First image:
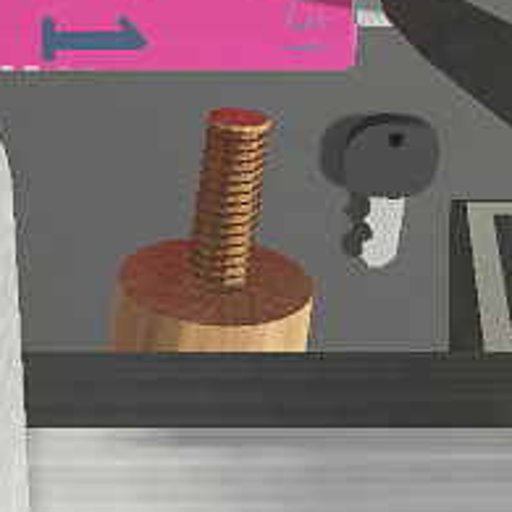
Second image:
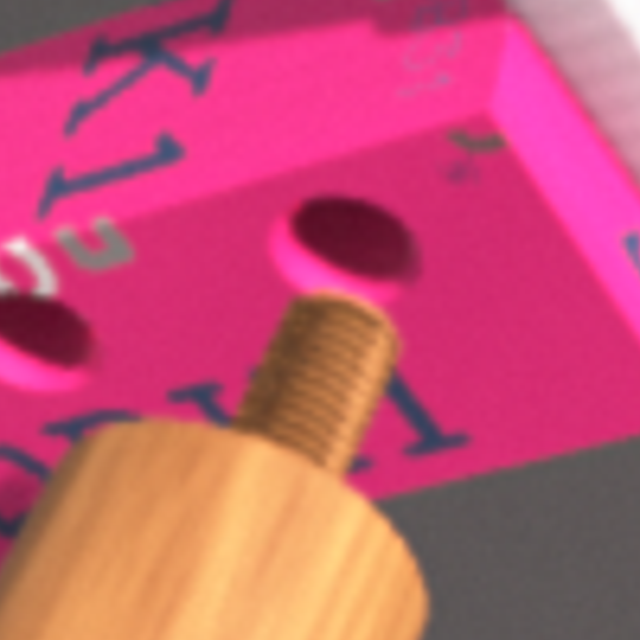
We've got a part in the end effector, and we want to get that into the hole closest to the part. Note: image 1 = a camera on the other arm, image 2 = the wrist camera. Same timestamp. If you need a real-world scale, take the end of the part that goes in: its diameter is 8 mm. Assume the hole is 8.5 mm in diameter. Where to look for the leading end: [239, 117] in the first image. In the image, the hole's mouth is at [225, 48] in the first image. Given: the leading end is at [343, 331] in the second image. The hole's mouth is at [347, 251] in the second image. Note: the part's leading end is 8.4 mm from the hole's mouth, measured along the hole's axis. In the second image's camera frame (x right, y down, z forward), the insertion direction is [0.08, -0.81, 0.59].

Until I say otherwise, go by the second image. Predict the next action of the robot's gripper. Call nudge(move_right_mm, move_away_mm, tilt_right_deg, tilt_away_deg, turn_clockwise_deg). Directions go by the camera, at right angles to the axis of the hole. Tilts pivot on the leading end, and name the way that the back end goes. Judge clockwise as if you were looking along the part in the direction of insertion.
nudge(-1.0, 1.5, 9, -1, 0)
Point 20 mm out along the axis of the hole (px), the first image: [226, 206]
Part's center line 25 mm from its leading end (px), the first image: [211, 319]
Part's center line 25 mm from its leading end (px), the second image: [207, 622]
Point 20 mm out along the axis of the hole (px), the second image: [293, 478]
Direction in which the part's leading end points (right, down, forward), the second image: [0.24, -0.77, 0.59]
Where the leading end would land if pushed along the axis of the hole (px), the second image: [364, 239]
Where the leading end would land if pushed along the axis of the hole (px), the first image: [238, 50]

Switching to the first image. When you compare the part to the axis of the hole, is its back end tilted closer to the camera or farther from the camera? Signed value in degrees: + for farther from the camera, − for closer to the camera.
-4

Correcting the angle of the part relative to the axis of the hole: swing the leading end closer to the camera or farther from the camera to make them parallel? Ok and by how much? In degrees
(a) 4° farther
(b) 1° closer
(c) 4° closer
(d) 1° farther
c
